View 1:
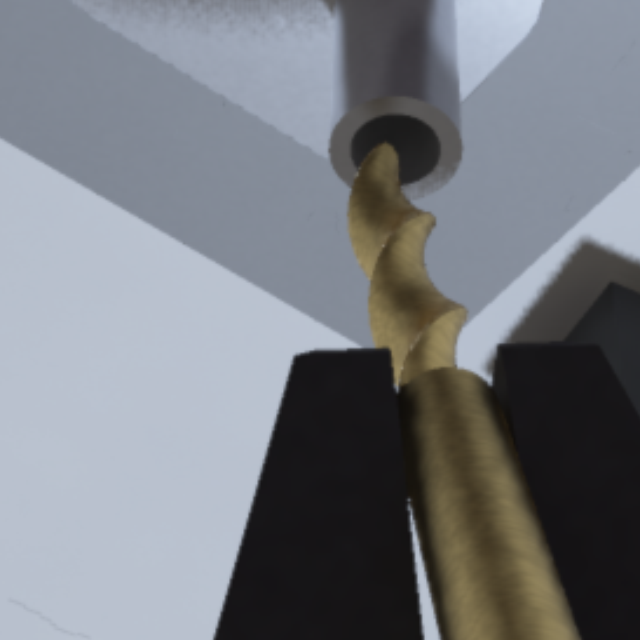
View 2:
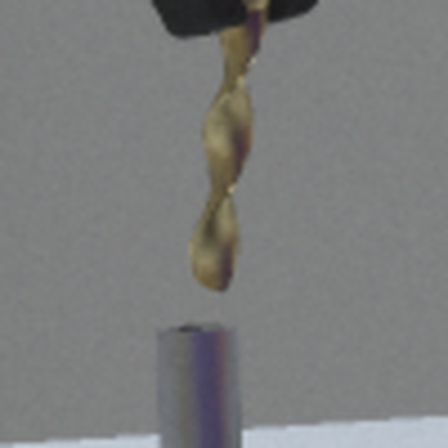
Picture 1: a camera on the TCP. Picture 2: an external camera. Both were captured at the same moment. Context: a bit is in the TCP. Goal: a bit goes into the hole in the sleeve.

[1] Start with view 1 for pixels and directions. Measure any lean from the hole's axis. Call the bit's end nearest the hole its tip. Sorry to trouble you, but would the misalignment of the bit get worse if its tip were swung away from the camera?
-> Yes

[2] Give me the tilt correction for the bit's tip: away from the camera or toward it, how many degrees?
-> Toward the camera, 17.9°

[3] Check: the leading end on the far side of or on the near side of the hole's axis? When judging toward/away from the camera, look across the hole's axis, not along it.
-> near side

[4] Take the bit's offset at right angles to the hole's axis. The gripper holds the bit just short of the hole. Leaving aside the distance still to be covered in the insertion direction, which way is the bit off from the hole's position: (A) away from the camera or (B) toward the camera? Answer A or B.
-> B

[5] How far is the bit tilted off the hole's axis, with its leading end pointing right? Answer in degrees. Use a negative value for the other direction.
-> -6.0

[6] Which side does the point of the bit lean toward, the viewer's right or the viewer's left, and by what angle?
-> The viewer's left, 6.0°

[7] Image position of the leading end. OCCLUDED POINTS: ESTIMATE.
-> (379, 181)

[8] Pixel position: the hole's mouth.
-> (395, 150)

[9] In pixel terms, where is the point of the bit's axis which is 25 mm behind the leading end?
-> (422, 333)

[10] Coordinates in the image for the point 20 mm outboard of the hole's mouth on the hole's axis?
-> (395, 340)

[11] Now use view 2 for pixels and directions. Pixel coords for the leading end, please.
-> (209, 283)

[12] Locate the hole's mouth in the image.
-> (196, 327)

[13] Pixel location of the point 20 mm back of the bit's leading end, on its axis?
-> (228, 125)

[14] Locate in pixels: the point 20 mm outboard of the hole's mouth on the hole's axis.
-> (191, 159)

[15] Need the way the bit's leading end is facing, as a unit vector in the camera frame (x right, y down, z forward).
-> [-0.20, 0.91, 0.36]

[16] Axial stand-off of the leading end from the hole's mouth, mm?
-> 5.3 mm

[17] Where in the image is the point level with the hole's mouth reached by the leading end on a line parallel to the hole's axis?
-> (211, 327)

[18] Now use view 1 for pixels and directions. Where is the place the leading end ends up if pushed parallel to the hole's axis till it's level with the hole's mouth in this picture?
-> (380, 136)
